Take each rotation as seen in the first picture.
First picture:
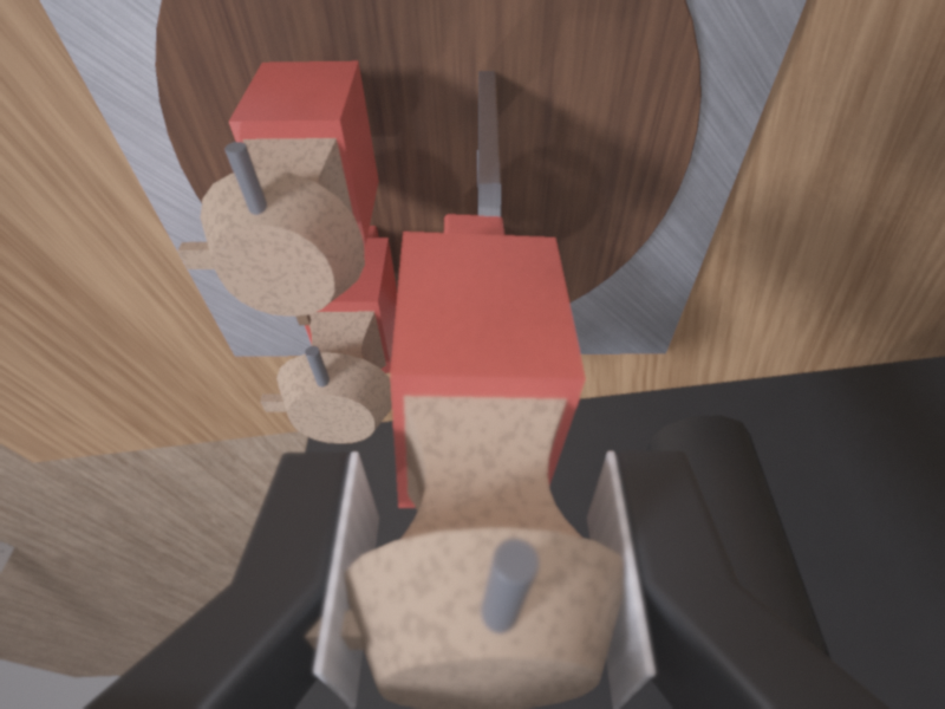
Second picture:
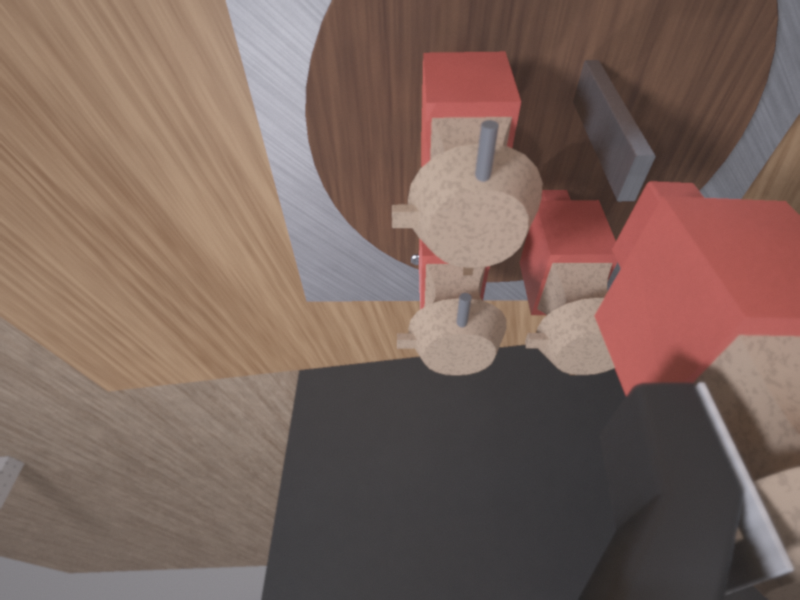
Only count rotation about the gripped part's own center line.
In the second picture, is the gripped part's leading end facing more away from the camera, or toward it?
Away
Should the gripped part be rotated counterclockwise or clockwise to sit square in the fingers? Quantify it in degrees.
5 degrees counterclockwise
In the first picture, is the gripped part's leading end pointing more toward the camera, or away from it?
Away
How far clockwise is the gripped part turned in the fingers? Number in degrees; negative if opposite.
5
